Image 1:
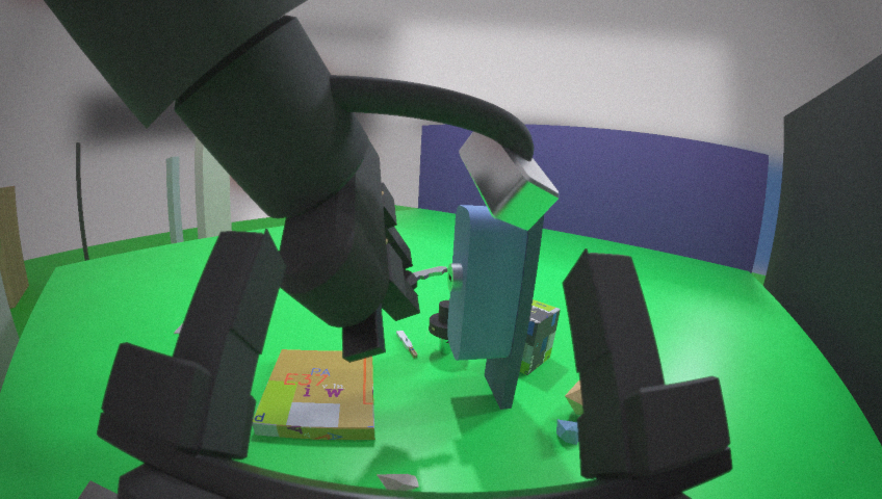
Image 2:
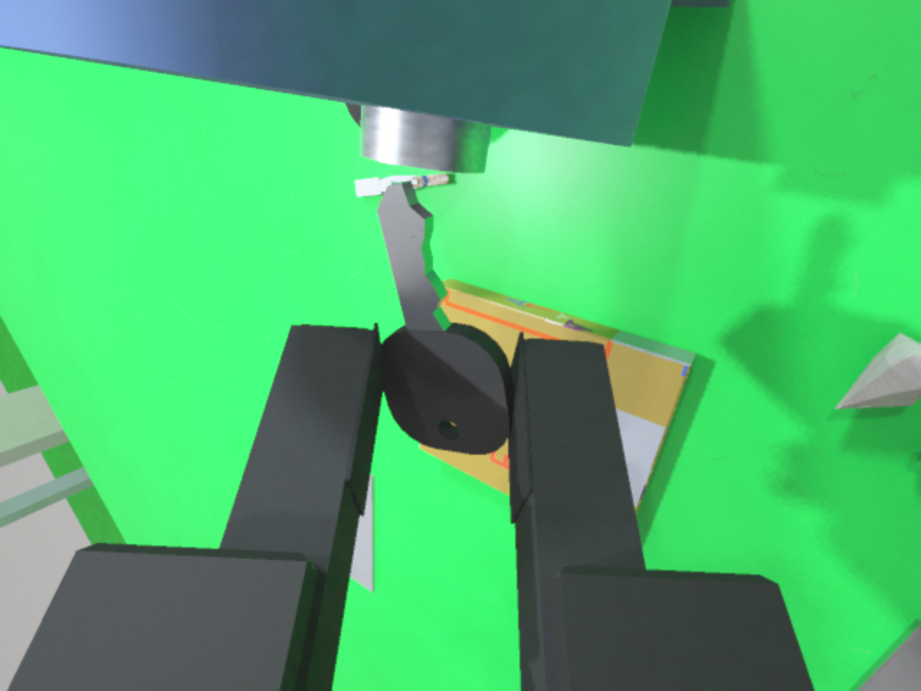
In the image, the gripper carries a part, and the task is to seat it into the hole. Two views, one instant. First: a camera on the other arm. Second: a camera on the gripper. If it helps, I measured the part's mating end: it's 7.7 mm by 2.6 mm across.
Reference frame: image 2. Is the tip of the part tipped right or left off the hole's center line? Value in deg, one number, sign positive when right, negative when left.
-18

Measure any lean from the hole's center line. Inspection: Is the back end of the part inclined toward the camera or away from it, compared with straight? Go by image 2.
The back end is inclined 2° toward the camera.

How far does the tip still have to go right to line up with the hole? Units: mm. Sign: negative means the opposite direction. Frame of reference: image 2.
3.1

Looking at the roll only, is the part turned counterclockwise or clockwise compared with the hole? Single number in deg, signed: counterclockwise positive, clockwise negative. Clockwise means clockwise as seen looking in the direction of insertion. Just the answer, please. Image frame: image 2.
-8

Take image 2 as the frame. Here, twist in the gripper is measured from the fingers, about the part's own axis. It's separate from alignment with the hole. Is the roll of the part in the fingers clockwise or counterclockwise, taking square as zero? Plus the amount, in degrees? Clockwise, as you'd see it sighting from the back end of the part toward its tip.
counterclockwise, 25°

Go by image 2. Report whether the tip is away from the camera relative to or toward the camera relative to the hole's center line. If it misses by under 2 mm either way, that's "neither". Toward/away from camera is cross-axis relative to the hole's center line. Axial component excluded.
toward

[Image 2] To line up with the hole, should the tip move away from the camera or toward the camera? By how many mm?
away, 4.7 mm
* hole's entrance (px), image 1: (450, 277)
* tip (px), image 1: (446, 269)
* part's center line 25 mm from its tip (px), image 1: (409, 278)
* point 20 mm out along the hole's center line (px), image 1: (418, 277)
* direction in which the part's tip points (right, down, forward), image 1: [0.91, -0.21, 0.36]
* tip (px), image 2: (399, 182)
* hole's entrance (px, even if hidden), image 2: (423, 162)
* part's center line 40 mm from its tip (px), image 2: (452, 424)
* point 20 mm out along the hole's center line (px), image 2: (410, 293)
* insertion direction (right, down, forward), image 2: [0.14, -0.89, -0.43]
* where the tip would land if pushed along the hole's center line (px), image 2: (400, 162)
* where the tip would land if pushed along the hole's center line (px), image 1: (450, 269)

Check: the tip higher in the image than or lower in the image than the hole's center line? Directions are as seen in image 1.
higher
